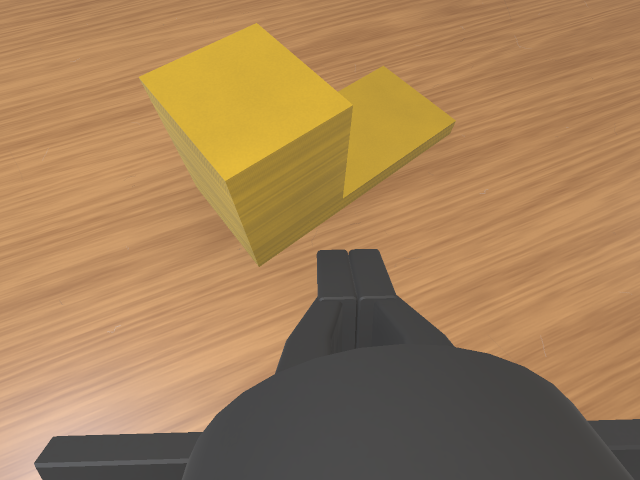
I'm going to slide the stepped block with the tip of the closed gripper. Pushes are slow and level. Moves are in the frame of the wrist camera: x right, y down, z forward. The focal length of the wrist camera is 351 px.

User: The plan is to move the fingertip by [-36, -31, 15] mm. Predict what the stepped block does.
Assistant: It slides, and turns clockwise by about 15° (seen from above).
